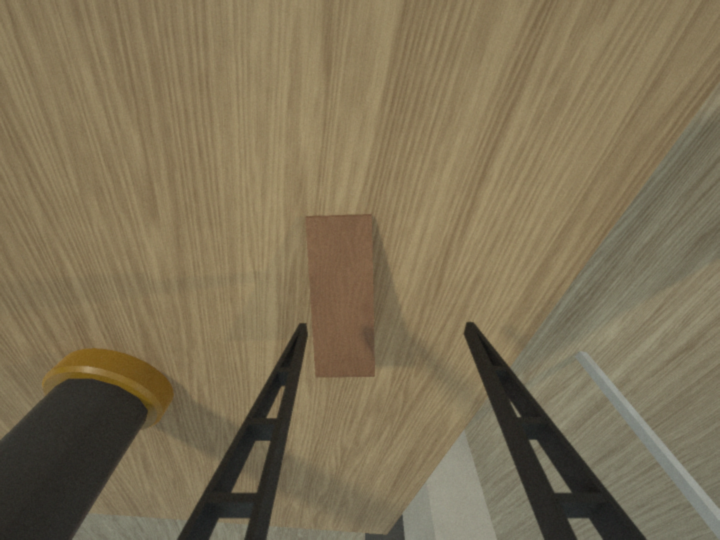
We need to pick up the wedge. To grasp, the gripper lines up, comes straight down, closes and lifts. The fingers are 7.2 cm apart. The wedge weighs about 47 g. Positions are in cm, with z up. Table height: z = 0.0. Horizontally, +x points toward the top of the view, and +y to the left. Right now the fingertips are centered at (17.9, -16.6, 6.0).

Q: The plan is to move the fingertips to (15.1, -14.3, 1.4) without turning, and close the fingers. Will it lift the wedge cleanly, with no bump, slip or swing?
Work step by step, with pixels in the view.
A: Open fingertips: (286, 309) and (397, 308)
Their height above the table: 1.4 cm
Way in: clear.
The fingers overlap it by 1.5 cm from their tips.
Width at the pads: 3.7 cm
Once gripped, the pads press on it head-on.
Weight: about 47 g
Center of mass: (344, 309), 0.1 cm horizontally from the middle of where it's gripped
The pads can hold that.
Answer: Yes.

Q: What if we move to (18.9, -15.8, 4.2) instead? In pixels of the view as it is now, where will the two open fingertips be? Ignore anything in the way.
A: (294, 288) and (440, 287)

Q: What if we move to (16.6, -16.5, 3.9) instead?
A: (313, 318) and (445, 317)

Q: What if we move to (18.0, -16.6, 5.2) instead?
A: (309, 315) and (460, 314)
